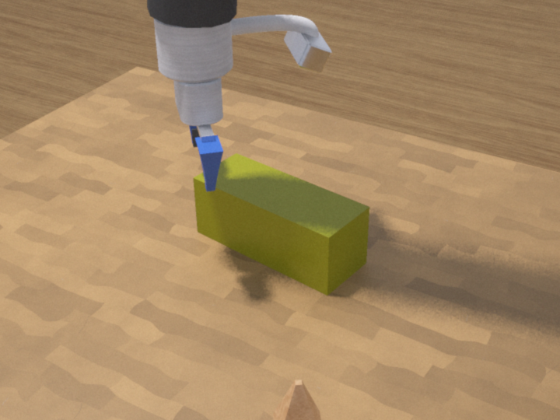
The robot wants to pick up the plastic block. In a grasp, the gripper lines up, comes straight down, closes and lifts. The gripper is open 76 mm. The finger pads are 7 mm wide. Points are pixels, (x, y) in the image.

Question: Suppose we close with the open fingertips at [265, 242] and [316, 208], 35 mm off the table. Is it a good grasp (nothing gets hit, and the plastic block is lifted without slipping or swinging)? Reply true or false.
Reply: true
